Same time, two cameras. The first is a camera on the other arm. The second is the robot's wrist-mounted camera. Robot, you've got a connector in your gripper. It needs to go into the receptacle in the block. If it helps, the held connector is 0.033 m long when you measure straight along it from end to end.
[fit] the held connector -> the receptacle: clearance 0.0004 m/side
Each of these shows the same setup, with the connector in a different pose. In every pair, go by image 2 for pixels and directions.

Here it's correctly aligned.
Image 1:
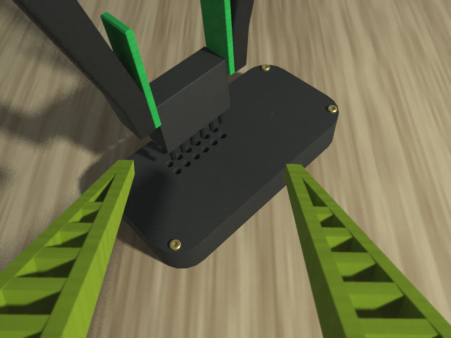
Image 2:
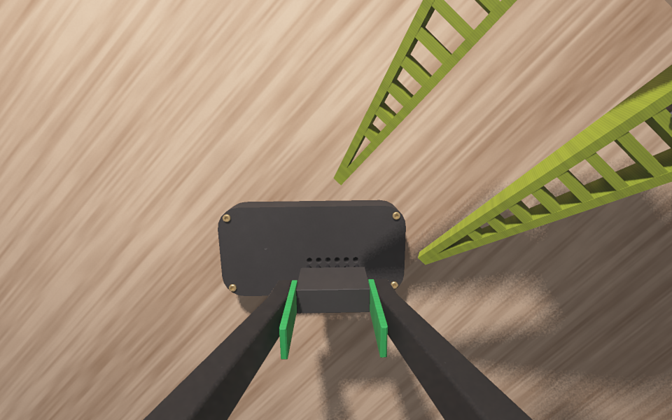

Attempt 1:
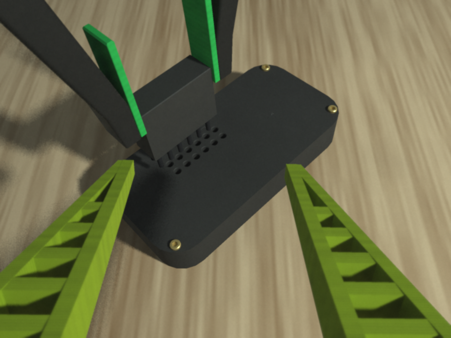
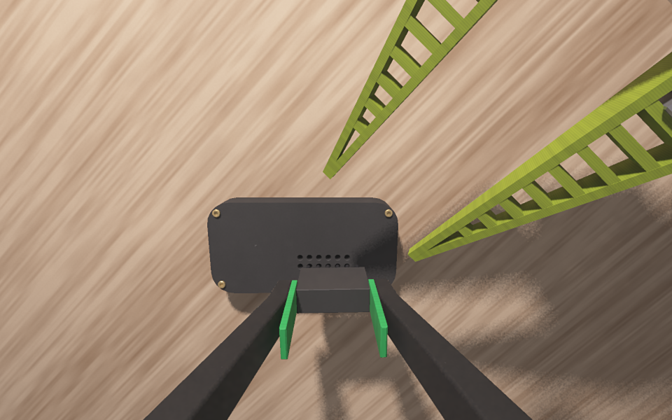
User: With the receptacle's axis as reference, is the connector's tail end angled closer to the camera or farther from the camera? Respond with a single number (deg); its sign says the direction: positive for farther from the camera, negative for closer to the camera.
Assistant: 0
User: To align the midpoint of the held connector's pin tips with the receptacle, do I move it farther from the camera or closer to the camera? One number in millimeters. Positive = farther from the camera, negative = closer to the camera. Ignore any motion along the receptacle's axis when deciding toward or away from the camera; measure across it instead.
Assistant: -2.5
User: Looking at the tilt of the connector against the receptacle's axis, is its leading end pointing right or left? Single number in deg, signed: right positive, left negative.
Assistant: 0
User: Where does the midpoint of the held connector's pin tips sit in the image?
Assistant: [332, 271]
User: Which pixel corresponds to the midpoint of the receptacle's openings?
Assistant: [323, 262]
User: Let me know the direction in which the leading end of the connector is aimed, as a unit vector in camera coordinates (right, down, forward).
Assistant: [-0.02, -0.21, 0.98]

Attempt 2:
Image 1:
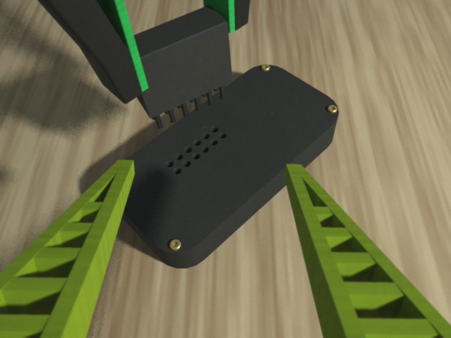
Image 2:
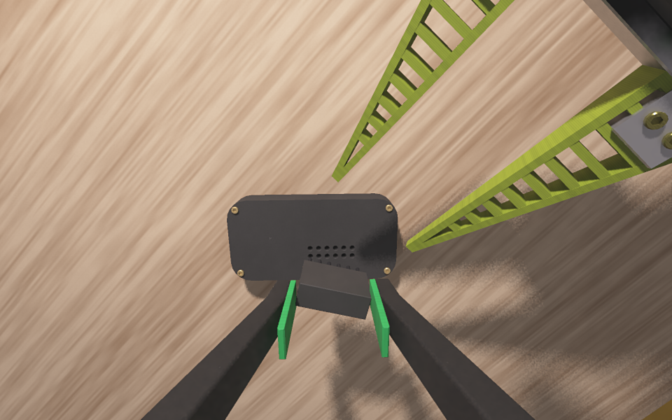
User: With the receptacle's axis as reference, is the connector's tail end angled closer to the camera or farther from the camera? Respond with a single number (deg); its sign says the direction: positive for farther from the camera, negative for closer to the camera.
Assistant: 1
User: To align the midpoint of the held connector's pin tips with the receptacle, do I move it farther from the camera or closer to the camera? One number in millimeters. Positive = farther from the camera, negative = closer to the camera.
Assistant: 1.9
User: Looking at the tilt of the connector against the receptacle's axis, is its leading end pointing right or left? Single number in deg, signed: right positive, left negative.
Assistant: 0
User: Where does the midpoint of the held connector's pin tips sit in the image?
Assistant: [332, 268]
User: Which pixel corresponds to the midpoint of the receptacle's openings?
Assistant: [331, 252]
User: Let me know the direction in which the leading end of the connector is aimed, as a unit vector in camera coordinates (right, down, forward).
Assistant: [-0.02, -0.27, 0.96]
